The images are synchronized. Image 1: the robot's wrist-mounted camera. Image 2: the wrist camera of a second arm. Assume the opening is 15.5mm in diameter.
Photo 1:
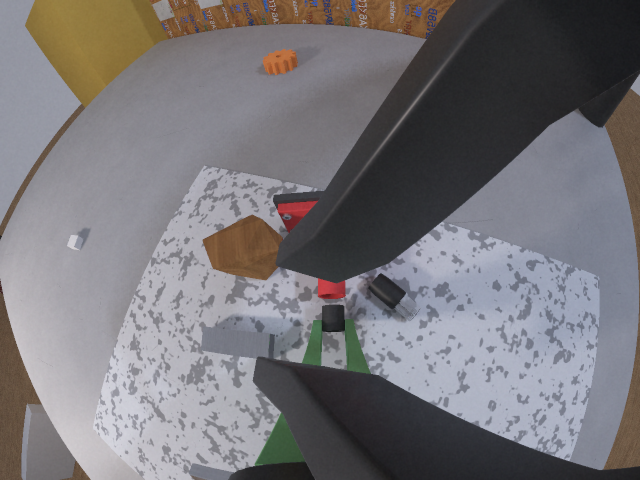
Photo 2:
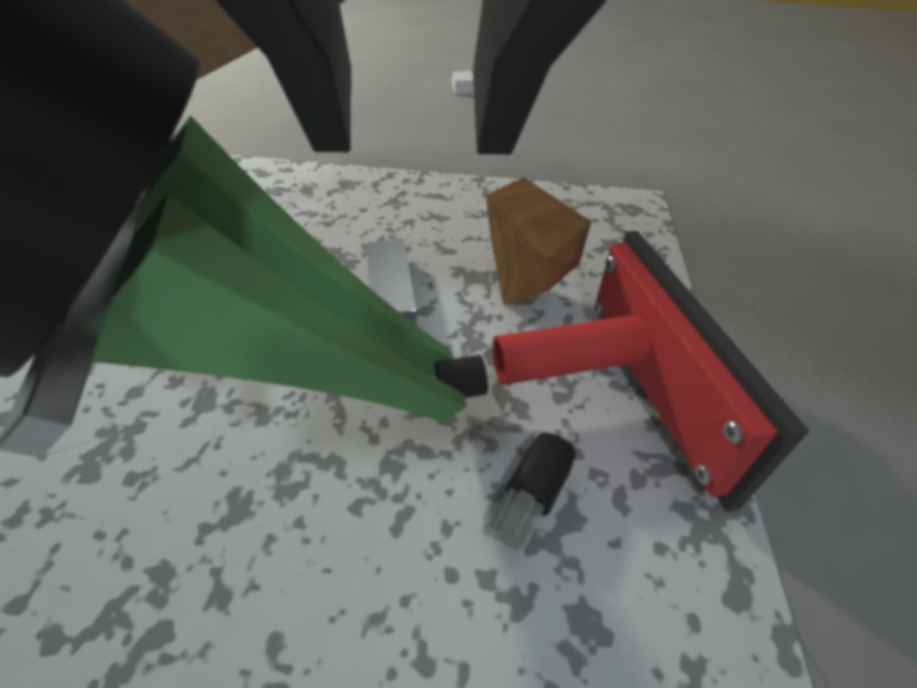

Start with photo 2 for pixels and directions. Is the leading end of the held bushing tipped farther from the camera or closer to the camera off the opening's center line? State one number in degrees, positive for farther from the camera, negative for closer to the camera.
0
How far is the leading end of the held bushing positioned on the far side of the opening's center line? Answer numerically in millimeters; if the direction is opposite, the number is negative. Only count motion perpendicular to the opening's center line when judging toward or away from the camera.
4.5
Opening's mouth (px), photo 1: (331, 296)
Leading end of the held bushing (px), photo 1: (333, 306)
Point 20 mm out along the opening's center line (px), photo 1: (332, 326)
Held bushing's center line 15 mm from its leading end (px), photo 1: (333, 328)
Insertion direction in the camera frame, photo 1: [-0.01, -0.91, 0.42]
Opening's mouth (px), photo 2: (498, 360)
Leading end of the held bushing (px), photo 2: (482, 374)
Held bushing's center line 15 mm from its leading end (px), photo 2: (442, 381)
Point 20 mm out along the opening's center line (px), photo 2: (444, 369)
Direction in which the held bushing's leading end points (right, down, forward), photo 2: [0.97, -0.14, 0.17]
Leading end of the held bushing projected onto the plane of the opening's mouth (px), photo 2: (497, 372)
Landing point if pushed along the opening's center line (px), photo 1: (332, 298)
